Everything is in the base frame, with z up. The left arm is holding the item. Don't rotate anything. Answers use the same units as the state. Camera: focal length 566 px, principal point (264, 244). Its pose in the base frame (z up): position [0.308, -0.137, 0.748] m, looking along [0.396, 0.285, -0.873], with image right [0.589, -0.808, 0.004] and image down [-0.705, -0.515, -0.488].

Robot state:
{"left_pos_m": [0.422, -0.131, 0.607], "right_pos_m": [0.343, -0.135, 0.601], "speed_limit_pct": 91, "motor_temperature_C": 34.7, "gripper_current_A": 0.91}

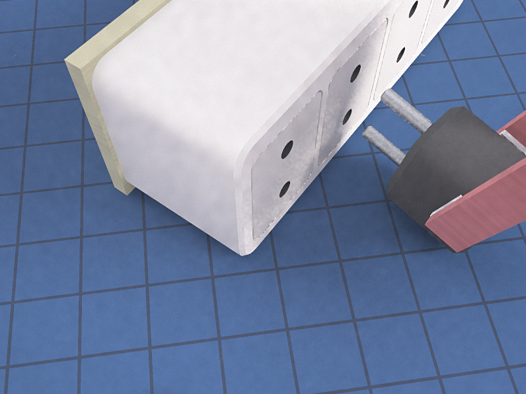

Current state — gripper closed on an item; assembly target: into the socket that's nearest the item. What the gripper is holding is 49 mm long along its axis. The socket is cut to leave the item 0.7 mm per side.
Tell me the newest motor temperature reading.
34.7 C
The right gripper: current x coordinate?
0.343 m
